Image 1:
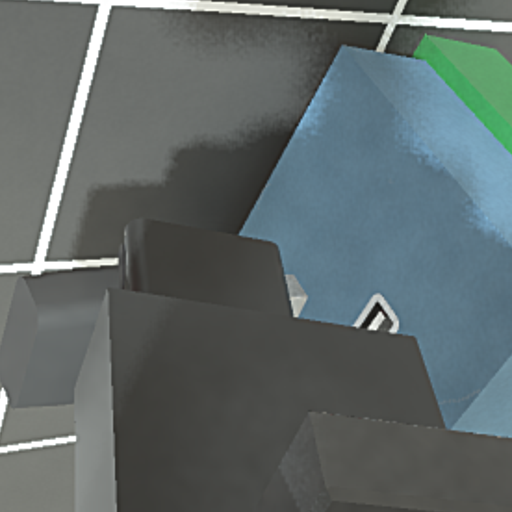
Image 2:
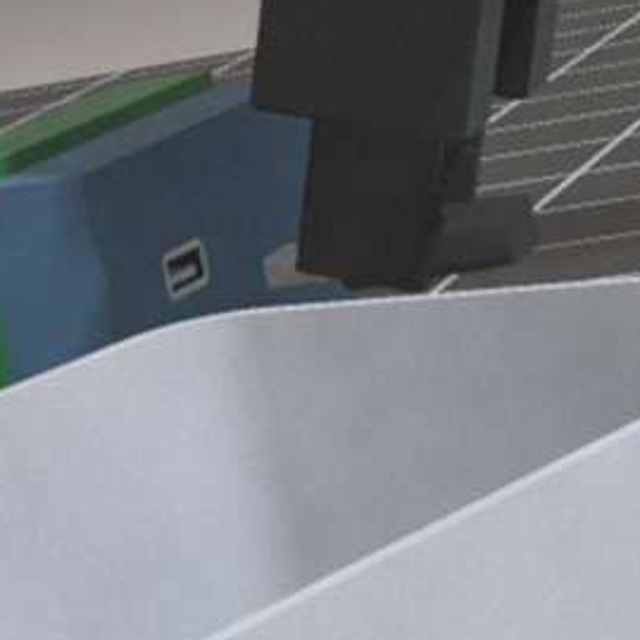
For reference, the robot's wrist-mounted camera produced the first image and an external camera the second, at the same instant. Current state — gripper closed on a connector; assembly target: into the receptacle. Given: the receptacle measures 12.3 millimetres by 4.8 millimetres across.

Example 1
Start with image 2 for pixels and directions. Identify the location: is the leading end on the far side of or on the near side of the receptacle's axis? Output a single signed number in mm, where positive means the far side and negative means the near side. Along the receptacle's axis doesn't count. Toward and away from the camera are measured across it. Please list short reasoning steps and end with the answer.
Image 2: leading end at [275, 267], receptacle at [185, 269]
Image 1: leading end at [285, 316], receptacle at [365, 341]
Let g be the gap along the axis, d the offset away from image 2's camera, and s the offset downward in image 2
s ≈ 1.6 mm
In image 2 it looks 13.1 mm out along the axis: 0.9 g + 0.43 d = 13.1
In image 1 it looks -3.6 mm across the axis (down is positive): 0.56 d - 0.83 s = -3.6
Solving: g = 16.5 mm, d = -4.1 mm
So: -4.1

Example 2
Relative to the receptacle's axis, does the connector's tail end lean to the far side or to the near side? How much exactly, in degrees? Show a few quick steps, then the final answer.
Leading end at [275, 267]
30 mm back along its center line: [471, 236]
If it were straight, that would be at [464, 241]
The difference has a component of 8.4 px to the far side
At about 2.58 px/mm, that's 8.4 / 2.58 = 3.3 mm
Its tail end leans asin(3.3 / 30) = 6° that way, so its leading end points to the near side
So: far side, 6 deg

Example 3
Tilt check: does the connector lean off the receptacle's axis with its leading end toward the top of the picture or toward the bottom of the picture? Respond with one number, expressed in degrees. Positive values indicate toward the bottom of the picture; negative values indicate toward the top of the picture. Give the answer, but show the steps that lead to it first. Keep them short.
Leading end at [275, 267]
30 mm back along its center line: [471, 236]
If it were straight, that would be at [464, 241]
The difference has a component of 4.2 px toward the top of the picture
At about 6.98 px/mm, that's 4.2 / 6.98 = 0.6 mm
Its tail end leans asin(0.6 / 30) = 1° that way, so its leading end points toward the bottom of the picture
So: 1

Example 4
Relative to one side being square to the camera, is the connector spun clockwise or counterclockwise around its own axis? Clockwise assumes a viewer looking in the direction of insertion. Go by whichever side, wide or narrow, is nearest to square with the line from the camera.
counterclockwise

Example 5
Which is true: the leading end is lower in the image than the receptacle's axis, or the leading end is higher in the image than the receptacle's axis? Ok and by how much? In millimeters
lower, 1.6 mm

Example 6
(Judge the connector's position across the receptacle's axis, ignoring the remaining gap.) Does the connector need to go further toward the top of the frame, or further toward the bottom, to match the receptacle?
Further toward the top
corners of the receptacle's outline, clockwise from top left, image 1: [377, 300], [394, 323], [353, 382], [338, 358]
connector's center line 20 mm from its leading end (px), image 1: [152, 330]
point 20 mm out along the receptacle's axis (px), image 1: [254, 344]
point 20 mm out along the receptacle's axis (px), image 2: [307, 252]
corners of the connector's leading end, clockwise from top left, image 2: [261, 260], [284, 244], [290, 274], [267, 290]
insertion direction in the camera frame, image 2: [-0.91, 0.12, 0.39]
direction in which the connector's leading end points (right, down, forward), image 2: [-0.95, 0.15, 0.28]
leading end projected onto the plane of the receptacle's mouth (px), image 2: [174, 281]
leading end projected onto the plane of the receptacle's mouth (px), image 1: [376, 316]

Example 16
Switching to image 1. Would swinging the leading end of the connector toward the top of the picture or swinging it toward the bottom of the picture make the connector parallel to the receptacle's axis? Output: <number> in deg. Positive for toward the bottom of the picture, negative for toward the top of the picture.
5

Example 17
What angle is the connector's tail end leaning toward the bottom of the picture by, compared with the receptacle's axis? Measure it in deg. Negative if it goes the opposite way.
5
